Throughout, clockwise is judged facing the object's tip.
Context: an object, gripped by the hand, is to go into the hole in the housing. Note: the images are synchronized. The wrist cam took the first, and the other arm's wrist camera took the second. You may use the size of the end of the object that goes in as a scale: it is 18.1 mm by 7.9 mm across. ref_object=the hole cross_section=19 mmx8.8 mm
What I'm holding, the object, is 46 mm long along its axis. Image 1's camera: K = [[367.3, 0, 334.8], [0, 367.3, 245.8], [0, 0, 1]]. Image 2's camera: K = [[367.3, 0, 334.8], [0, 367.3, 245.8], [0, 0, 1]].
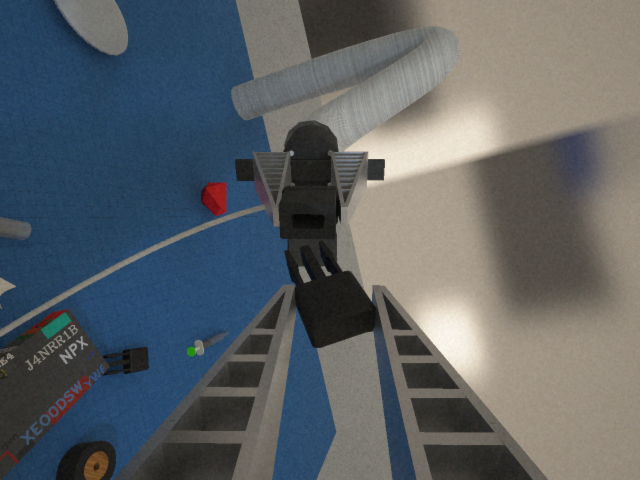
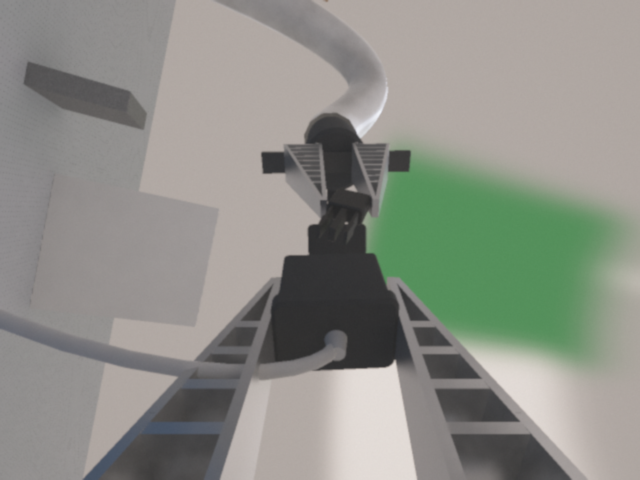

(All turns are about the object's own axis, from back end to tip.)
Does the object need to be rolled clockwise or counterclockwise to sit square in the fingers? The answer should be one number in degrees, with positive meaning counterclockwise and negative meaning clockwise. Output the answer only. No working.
6
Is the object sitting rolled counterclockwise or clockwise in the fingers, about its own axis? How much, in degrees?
Clockwise, 6°
